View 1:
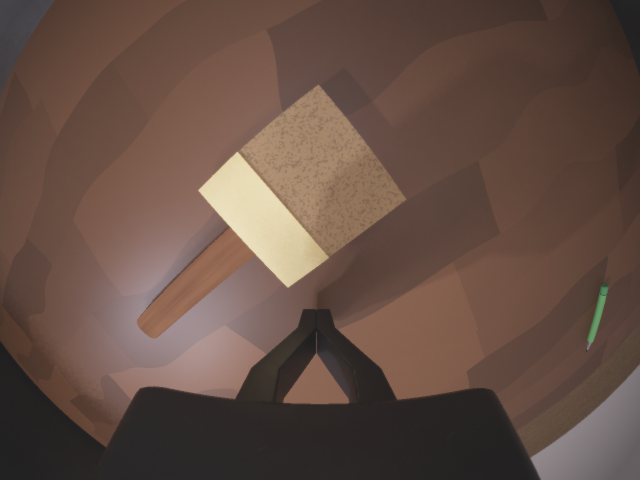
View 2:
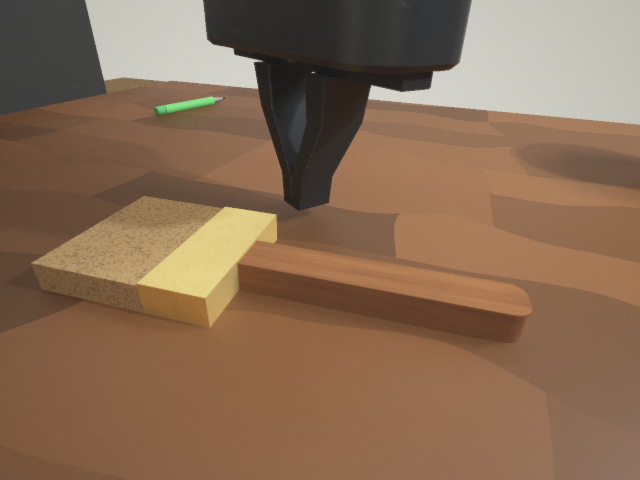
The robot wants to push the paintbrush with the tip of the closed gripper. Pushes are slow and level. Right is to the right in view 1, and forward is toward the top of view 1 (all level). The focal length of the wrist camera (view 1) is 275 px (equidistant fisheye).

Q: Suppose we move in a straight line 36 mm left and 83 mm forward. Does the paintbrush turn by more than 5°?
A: Yes.
